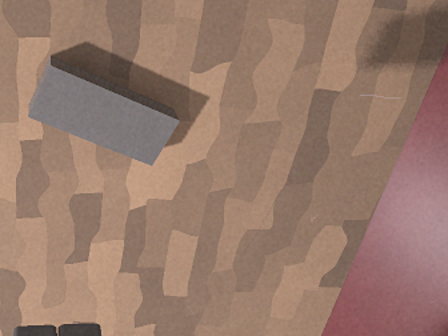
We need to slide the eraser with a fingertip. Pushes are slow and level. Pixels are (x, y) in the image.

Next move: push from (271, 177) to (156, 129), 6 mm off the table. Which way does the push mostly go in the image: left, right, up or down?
left

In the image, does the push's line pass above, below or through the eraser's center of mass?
Through it

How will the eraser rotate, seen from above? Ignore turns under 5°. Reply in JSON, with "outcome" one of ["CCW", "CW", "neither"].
{"outcome": "neither"}
